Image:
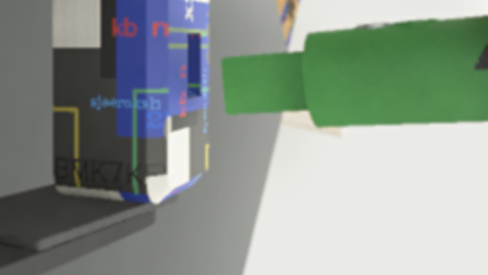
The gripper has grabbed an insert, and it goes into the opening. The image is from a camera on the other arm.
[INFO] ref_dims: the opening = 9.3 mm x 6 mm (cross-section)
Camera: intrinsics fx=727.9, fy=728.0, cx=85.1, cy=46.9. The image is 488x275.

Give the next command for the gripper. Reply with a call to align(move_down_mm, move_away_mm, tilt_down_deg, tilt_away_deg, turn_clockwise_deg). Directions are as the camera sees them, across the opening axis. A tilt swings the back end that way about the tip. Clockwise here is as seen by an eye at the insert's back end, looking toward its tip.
align(-2.9, -3.8, 5, 4, 0)
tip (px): x=228, y=85
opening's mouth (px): x=194, y=65
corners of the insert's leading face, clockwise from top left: x=220, y=59, x=231, y=58, x=235, y=110, x=225, y=113
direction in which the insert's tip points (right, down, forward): [-0.86, 0.09, 0.50]
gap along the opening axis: 4.0 mm
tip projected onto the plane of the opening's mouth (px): x=202, y=84
